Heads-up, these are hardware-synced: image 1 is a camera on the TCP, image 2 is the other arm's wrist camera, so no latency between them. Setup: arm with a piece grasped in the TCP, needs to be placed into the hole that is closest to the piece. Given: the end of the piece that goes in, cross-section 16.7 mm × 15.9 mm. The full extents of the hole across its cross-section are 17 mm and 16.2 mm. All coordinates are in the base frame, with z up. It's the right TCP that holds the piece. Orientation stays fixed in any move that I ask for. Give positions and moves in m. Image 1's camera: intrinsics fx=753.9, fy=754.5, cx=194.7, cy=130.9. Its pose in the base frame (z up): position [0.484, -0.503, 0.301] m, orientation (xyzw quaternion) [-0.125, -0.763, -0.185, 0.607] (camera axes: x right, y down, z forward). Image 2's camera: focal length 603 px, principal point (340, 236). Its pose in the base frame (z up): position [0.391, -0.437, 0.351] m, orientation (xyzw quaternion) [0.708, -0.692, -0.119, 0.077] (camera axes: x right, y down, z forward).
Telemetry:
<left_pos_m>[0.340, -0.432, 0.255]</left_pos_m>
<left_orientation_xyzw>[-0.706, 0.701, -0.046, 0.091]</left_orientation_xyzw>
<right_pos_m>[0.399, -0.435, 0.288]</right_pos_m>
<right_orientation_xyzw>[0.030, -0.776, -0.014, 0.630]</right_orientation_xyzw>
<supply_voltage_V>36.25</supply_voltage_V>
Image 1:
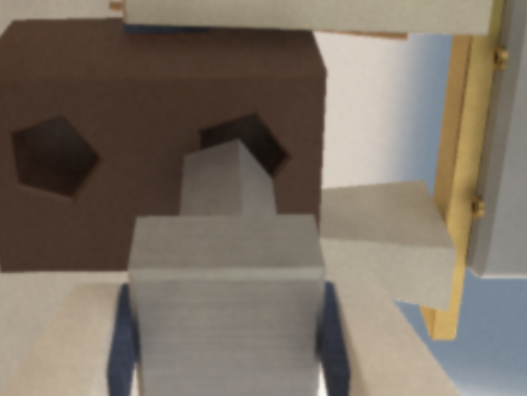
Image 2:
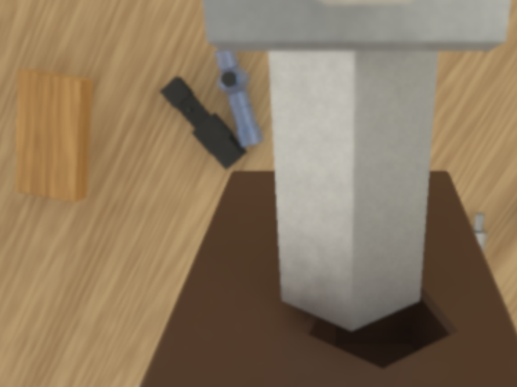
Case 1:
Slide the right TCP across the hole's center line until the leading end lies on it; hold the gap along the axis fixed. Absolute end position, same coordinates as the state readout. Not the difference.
[0.398, -0.439, 0.291]
